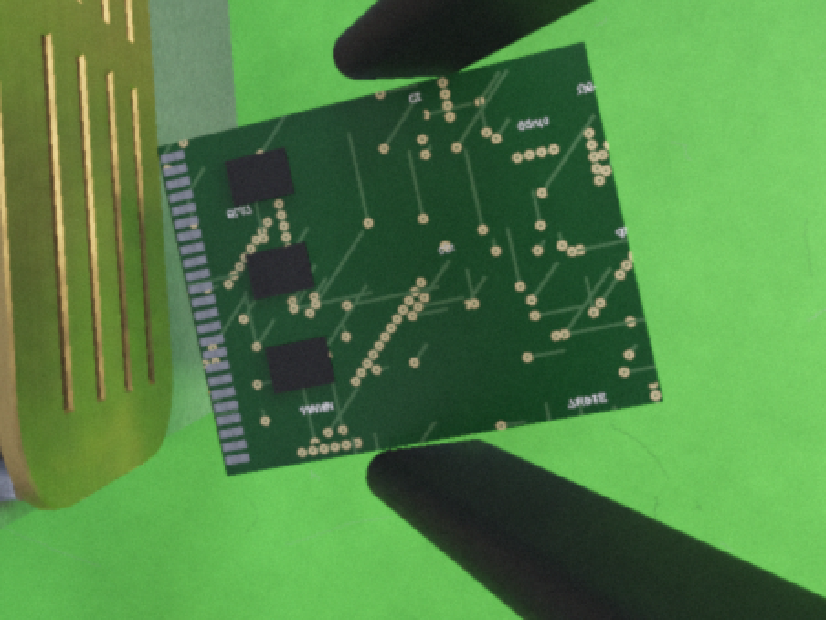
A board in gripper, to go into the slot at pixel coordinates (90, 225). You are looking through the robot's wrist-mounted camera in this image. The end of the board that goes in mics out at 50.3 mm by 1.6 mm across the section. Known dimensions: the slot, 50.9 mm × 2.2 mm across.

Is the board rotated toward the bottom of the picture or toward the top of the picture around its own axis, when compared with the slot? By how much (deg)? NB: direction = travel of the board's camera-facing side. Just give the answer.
Down, 3°
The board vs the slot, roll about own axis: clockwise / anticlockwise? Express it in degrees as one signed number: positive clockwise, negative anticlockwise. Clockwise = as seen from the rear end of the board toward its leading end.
-3
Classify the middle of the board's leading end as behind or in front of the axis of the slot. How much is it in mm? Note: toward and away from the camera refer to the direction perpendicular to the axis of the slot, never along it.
Behind, 5.1 mm
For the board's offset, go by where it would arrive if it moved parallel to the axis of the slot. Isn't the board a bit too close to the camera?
No
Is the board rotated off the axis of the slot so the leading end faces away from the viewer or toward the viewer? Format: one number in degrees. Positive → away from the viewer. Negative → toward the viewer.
-1
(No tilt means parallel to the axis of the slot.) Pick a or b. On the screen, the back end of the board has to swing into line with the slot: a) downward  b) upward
a
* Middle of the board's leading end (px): (192, 311)
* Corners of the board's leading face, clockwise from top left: (156, 150), (159, 151), (227, 470), (225, 473)
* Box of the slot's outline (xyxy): [76, 53, 104, 399]
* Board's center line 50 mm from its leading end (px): (531, 240)
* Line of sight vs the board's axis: 75°
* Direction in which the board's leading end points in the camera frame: [-0.96, 0.21, 0.19]
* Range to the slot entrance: 13.4 cm
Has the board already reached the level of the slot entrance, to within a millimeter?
No
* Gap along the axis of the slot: 13.1 mm
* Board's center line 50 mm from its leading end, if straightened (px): (539, 288)
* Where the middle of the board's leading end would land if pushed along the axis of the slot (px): (110, 316)
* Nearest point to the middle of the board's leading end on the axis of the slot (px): (175, 217)
